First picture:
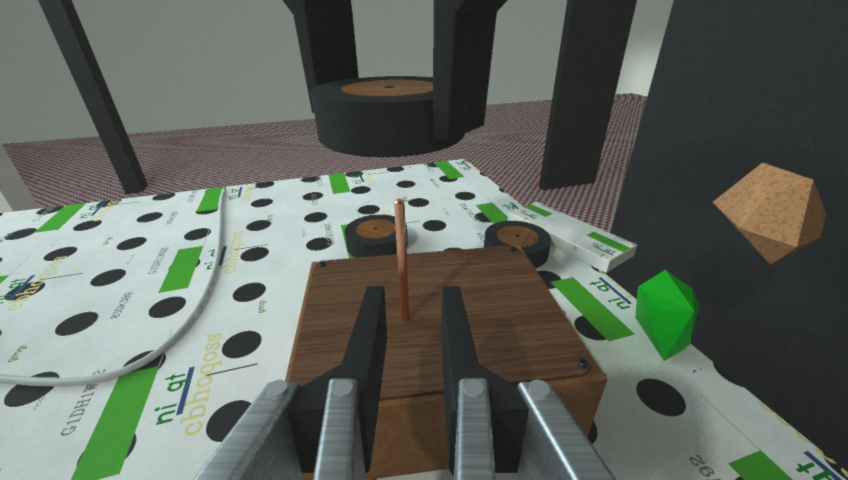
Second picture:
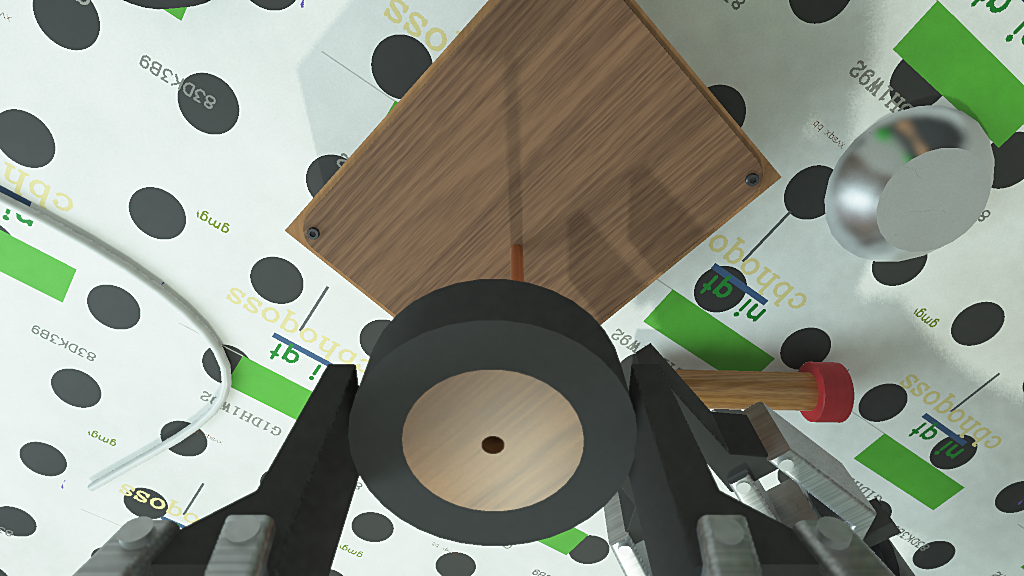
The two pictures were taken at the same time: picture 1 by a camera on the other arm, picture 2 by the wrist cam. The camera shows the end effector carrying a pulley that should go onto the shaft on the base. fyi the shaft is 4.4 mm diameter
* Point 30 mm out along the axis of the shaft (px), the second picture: (520, 419)
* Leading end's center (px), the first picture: (392, 134)
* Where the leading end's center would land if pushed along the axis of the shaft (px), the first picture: (395, 193)
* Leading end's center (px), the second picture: (495, 391)
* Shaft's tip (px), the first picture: (399, 199)
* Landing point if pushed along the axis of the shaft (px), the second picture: (497, 333)
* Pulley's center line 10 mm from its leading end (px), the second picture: (493, 420)
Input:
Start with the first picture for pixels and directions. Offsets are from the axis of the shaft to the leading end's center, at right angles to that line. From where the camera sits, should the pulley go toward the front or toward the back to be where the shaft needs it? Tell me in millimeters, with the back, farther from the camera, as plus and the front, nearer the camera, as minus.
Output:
-7.0 mm
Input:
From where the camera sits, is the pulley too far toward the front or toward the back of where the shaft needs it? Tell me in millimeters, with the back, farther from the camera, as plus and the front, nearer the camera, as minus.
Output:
+7.0 mm
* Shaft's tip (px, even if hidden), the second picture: (518, 347)
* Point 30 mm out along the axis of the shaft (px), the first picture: (395, 127)
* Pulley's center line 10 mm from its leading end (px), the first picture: (391, 108)
